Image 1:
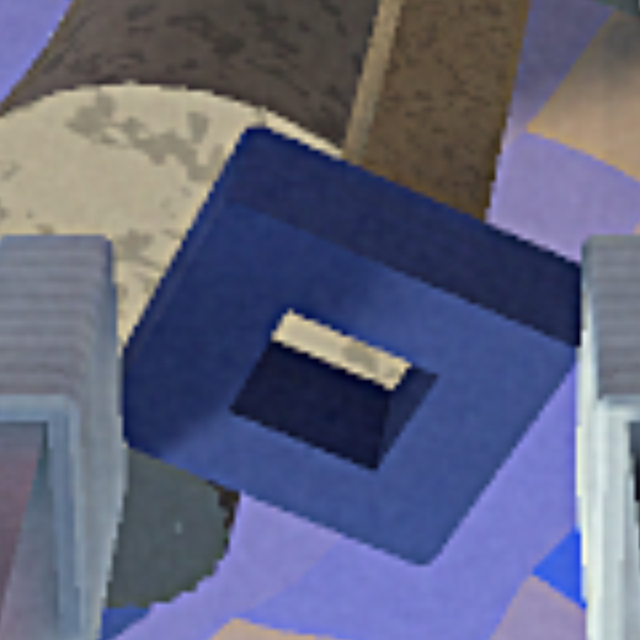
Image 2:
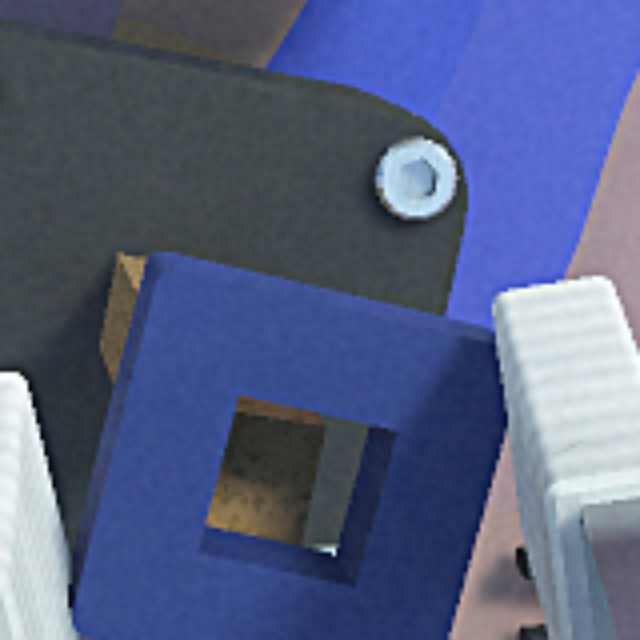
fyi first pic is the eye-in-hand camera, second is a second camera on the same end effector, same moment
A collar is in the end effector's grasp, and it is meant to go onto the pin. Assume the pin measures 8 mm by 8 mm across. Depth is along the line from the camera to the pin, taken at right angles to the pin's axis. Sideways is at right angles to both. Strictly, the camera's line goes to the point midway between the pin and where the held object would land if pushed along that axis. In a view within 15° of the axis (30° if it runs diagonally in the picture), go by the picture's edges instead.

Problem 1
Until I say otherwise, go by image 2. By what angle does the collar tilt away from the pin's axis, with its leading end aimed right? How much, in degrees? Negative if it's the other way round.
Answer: 0.0
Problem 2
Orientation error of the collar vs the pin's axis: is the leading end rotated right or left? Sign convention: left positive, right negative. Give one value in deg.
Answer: 0.0
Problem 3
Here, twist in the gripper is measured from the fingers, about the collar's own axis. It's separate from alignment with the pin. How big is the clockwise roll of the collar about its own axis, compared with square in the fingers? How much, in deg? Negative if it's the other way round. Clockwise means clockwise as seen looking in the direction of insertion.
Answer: 24.2
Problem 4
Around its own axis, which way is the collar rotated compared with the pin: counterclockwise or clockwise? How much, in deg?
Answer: clockwise, 3.0 degrees
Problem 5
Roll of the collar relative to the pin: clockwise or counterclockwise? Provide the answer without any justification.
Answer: clockwise
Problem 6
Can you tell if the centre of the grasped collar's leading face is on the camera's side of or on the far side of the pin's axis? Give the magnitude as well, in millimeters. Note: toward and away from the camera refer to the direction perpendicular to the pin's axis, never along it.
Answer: camera's side, 0.3 mm
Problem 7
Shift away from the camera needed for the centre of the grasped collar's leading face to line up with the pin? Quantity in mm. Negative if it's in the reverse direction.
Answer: 0.3
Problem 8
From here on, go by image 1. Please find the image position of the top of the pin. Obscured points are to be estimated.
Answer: (388, 288)
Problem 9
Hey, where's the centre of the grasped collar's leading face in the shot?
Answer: (352, 310)
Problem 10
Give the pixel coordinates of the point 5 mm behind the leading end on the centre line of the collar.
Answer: (337, 371)
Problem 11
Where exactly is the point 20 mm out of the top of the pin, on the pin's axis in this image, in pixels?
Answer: (329, 544)
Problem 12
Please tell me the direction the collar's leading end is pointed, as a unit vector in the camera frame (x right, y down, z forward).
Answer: [0.15, -0.69, 0.71]
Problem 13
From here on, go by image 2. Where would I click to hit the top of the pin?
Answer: (248, 480)
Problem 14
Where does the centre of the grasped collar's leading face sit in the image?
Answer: (280, 462)
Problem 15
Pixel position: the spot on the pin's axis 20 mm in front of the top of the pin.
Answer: (300, 577)
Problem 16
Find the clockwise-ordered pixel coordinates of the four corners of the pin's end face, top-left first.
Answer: (195, 404), (326, 426), (299, 555), (169, 533)
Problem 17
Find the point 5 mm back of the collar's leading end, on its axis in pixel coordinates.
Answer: (293, 484)
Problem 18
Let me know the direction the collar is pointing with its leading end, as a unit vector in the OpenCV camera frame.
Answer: [-0.10, -0.17, 0.98]
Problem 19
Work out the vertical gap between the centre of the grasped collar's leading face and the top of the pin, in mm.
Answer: 1.1 mm
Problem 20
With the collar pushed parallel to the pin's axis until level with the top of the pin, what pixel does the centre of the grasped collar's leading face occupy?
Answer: (277, 458)
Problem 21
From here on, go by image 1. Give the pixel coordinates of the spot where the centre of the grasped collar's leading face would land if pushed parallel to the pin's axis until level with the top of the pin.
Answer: (355, 297)
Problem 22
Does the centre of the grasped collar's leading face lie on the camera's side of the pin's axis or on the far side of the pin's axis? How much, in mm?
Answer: far side, 1.3 mm
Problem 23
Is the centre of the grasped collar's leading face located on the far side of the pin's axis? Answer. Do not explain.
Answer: yes
